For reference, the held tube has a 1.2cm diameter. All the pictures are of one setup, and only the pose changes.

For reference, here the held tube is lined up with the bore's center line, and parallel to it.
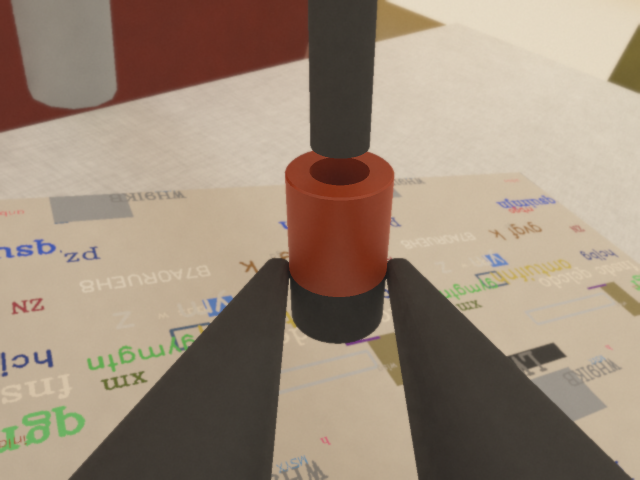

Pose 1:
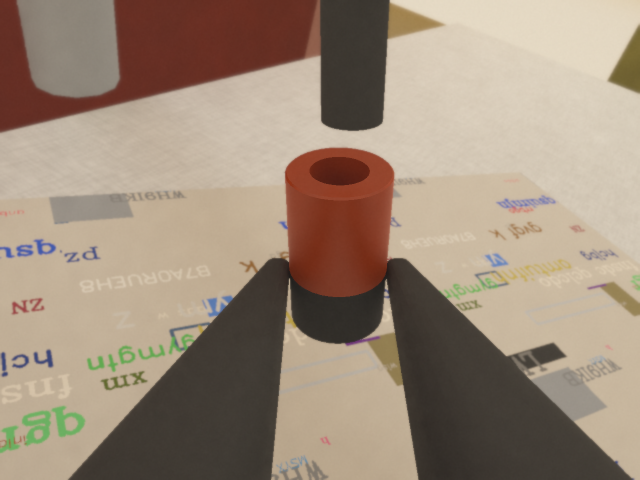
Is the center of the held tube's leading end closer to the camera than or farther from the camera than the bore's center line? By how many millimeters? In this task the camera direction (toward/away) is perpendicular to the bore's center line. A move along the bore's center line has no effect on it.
0.8 mm closer
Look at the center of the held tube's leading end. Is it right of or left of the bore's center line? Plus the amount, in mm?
2.2 mm right
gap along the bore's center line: 11.4 mm

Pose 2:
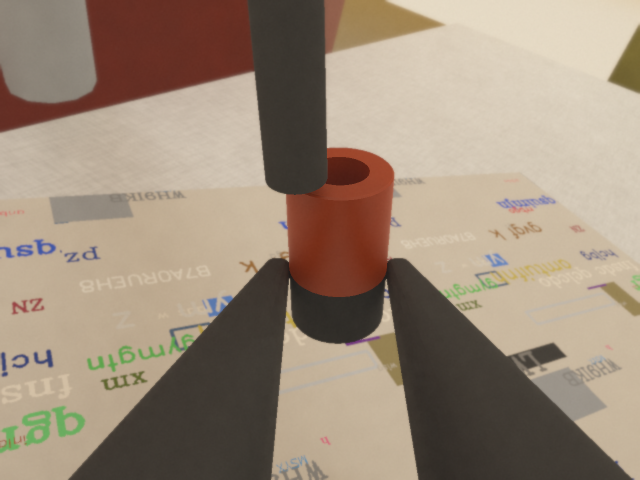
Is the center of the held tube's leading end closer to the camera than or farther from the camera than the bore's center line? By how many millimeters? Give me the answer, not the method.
7.3 mm closer
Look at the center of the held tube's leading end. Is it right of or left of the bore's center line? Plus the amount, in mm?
8.6 mm left
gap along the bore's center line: 2.4 mm

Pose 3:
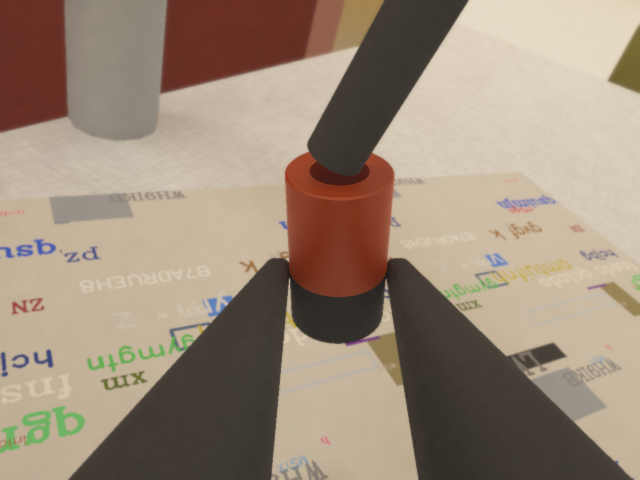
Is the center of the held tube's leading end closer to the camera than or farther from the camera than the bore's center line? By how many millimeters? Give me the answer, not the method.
1.7 mm closer
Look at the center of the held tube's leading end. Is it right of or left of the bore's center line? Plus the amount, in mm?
1.1 mm left
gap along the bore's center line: 4.1 mm

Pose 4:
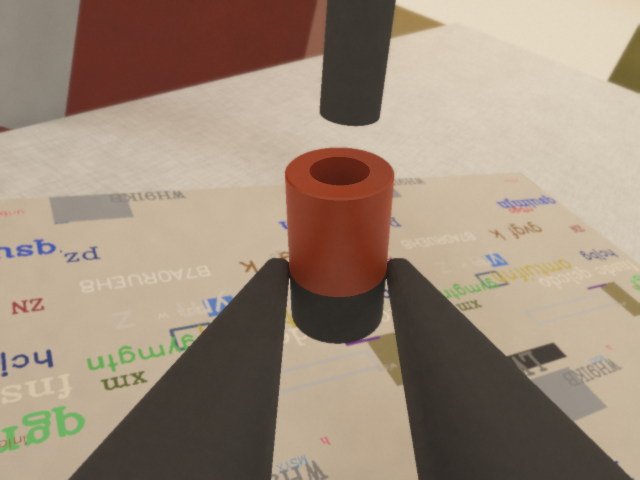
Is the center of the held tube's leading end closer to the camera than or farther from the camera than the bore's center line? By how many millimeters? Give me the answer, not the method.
2.2 mm farther
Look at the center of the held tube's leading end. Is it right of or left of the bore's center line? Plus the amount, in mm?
1.7 mm right
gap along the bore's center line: 11.4 mm
